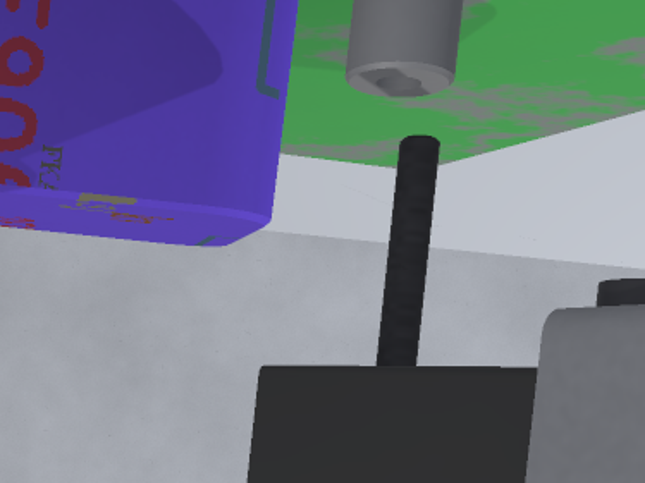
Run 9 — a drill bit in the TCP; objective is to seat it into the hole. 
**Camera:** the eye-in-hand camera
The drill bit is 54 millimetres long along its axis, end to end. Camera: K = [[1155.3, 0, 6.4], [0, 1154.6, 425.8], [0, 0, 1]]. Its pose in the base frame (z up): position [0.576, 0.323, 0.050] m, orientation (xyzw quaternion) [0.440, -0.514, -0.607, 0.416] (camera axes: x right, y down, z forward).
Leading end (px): (420, 139)
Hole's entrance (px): (398, 83)
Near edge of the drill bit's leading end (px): (421, 133)
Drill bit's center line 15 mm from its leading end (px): (402, 302)
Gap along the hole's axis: 3.2 mm
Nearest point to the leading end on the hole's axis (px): (394, 119)
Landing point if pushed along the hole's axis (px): (424, 104)
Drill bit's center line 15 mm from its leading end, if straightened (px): (402, 303)

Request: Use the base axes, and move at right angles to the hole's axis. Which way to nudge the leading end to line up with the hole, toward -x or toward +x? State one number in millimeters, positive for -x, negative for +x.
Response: -6.0

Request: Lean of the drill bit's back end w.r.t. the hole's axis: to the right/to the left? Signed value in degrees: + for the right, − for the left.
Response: 0

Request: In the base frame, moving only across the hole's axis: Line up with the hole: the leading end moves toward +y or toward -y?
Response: +y

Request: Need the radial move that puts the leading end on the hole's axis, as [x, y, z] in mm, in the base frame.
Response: [6.0, 2.6, -0.4]

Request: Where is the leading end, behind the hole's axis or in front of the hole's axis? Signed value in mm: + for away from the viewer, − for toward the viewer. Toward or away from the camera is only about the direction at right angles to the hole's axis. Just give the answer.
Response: 6.1

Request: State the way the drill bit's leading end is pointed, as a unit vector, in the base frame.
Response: [-0.10, 0.02, -1.00]
